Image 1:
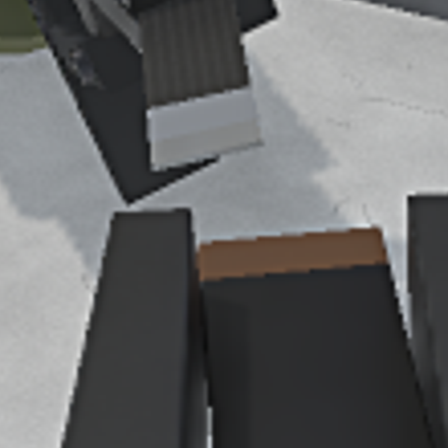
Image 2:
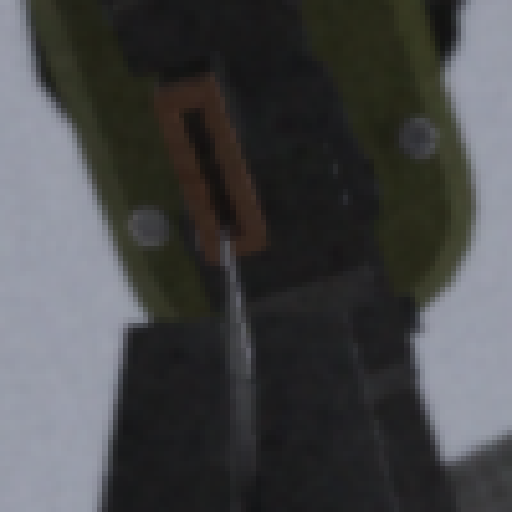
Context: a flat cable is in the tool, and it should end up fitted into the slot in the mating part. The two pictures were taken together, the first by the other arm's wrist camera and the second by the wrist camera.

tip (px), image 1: (208, 155)
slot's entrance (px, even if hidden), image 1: (291, 262)
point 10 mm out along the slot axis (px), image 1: (281, 194)
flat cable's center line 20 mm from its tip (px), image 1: (192, 51)
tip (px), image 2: (234, 293)
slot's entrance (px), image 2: (210, 173)
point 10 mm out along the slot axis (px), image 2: (211, 198)
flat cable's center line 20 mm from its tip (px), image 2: (239, 378)
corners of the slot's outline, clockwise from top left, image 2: (178, 113), (198, 106), (242, 233), (222, 239)
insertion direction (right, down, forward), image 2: [-0.08, -0.32, 0.95]
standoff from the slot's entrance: 17.5 mm
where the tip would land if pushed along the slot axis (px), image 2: (231, 240)
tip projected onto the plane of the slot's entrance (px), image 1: (218, 270)

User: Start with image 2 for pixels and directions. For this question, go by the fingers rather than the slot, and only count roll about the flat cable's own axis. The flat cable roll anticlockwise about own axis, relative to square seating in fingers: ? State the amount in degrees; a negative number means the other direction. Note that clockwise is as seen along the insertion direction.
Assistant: +7

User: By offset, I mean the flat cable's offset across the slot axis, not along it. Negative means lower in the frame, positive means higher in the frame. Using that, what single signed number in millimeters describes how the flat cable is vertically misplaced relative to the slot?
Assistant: -5.3 mm

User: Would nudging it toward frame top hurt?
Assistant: No

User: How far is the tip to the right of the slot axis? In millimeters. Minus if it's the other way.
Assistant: +1.5

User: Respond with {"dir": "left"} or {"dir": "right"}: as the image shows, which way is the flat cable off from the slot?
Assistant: {"dir": "right"}

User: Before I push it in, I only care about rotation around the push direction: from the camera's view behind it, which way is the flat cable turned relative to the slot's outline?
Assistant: Clockwise

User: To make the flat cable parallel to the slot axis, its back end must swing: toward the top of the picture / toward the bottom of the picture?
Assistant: up

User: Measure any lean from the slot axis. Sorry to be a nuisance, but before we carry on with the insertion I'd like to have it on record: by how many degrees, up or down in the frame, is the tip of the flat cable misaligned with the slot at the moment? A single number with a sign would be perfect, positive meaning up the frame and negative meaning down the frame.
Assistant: +2°

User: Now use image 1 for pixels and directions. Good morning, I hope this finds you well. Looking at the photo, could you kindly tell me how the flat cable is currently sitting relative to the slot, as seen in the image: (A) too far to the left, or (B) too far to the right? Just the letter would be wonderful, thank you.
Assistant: A

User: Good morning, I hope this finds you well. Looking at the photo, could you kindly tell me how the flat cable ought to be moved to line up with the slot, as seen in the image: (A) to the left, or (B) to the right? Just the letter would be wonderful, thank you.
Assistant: B
